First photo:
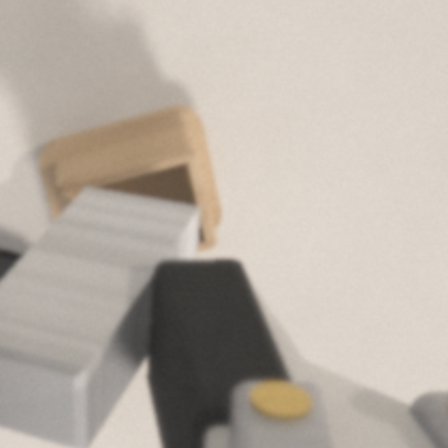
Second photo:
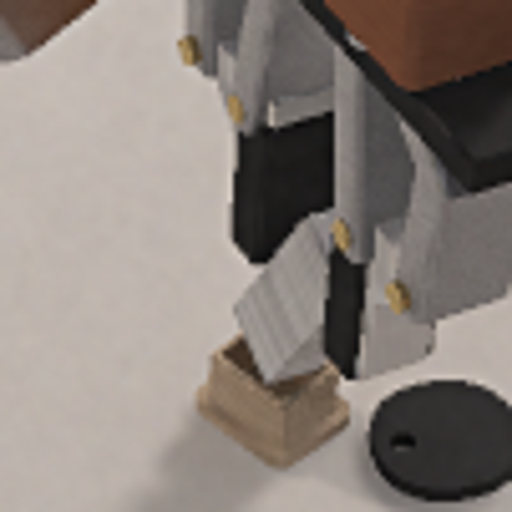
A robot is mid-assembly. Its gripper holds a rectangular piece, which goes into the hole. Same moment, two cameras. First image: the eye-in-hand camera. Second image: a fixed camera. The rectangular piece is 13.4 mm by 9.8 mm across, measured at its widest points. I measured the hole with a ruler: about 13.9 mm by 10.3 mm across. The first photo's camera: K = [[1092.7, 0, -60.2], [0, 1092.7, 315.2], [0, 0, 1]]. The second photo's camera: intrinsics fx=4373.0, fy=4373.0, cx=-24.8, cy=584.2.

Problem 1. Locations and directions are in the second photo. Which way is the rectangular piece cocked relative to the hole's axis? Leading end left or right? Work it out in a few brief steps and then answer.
Leading end at (274, 340)
20 mm back along its center line: (320, 286)
If it were straight, that would be at (277, 246)
The difference has a component of 43.9 px right
At about 6.65 px/mm, that's 43.9 / 6.65 = 6.6 mm
Its rear end leans asin(6.6 / 20) = 19° that way, so its leading end points left
=> left
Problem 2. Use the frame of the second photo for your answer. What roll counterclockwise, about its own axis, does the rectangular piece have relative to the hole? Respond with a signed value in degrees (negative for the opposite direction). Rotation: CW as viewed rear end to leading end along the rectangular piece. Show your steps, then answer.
Across its leading end, its midline runs from (258, 306) to (290, 374)
Matched to the hole, that would run from (250, 310) to (298, 370)
So it's rolled about 15° clockwise
=> -15
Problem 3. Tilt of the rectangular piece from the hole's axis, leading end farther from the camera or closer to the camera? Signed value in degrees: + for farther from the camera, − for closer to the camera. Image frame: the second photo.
19
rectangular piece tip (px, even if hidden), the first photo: (142, 231)
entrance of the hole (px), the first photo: (138, 217)
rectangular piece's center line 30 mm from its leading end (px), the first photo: (31, 376)
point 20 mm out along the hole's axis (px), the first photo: (157, 290)
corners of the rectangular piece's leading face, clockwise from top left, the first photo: (94, 190), (195, 208), (191, 272), (94, 252)
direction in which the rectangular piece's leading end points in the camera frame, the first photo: [0.48, -0.52, 0.71]
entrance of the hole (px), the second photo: (274, 360)
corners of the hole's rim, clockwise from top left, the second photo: (218, 353), (266, 321), (329, 367), (282, 400)
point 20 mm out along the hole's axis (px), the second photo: (277, 267)
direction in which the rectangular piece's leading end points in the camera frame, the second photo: [-0.28, 0.36, 0.89]
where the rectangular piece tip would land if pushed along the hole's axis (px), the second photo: (273, 360)
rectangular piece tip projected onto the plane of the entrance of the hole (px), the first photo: (139, 217)
